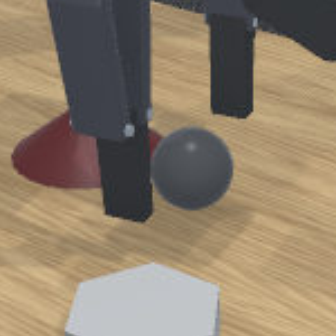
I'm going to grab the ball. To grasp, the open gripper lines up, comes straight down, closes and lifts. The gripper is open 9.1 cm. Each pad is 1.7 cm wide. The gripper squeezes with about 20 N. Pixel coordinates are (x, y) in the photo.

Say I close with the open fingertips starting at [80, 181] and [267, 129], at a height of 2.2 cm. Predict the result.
It's held firmly, and lifts cleanly.
